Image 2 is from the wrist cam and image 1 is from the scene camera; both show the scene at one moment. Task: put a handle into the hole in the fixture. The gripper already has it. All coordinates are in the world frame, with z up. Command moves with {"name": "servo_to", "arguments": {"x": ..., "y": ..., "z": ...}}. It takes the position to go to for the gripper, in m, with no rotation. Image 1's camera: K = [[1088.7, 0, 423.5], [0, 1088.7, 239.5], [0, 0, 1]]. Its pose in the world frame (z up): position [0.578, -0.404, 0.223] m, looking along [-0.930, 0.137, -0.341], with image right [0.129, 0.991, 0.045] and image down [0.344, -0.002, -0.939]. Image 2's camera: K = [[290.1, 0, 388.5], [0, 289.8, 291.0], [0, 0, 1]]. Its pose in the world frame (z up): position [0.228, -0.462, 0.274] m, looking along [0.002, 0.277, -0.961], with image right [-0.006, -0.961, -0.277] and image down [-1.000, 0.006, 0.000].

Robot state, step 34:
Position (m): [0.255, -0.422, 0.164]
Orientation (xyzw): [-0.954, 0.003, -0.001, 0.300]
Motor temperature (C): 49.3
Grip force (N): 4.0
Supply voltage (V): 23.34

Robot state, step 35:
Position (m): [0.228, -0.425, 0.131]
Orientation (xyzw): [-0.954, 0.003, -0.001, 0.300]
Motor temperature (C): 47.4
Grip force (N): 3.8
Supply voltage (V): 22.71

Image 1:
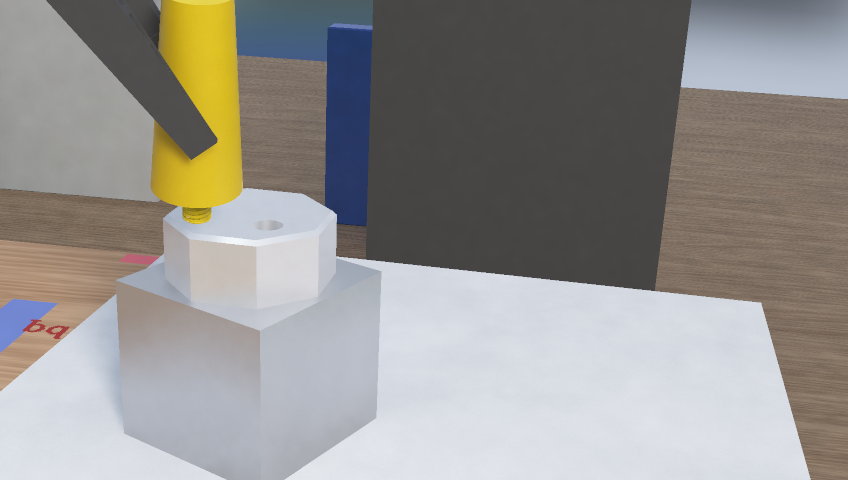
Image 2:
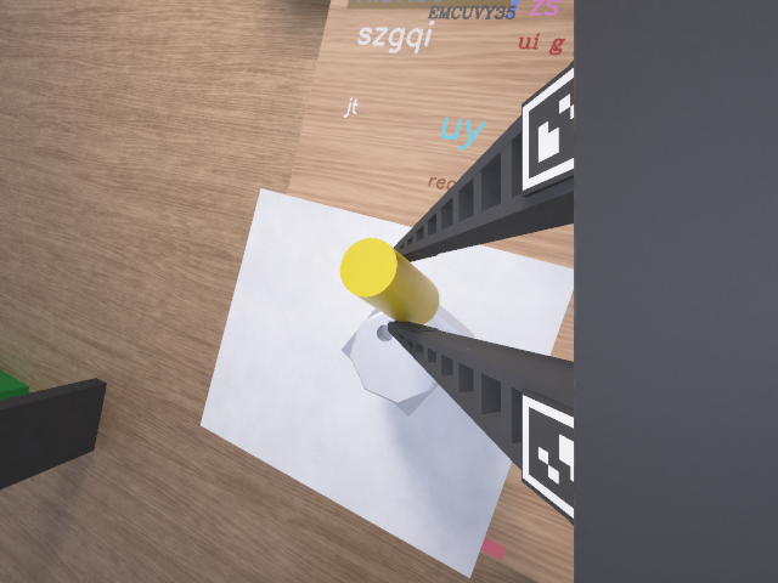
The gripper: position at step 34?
[0.255, -0.422, 0.164]
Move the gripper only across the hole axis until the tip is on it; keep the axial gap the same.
{"name": "servo_to", "arguments": {"x": 0.208, "y": -0.401, "z": 0.131}}
